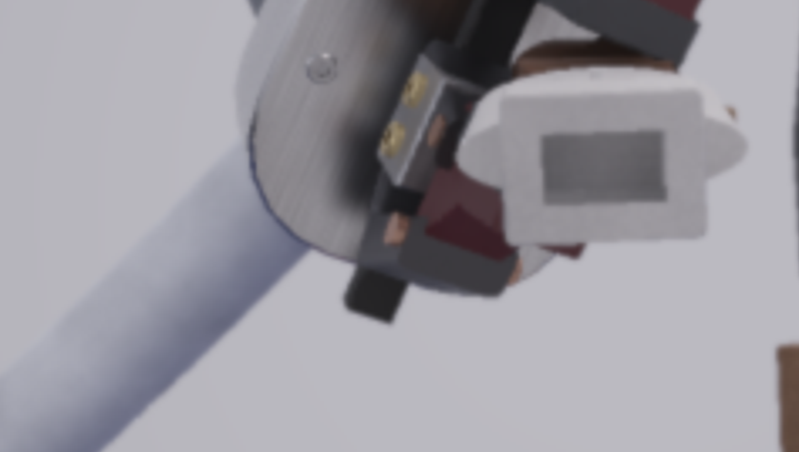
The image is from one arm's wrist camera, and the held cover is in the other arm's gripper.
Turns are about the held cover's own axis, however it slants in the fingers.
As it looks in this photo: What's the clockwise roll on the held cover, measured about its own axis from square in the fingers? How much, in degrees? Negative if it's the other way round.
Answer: -27
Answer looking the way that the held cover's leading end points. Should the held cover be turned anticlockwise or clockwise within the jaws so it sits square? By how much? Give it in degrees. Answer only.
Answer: 27° anticlockwise
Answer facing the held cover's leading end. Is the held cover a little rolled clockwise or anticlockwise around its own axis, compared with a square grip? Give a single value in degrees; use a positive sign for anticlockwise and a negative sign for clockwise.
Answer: 27
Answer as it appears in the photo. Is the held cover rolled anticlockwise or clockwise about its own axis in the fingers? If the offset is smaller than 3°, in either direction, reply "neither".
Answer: Anticlockwise
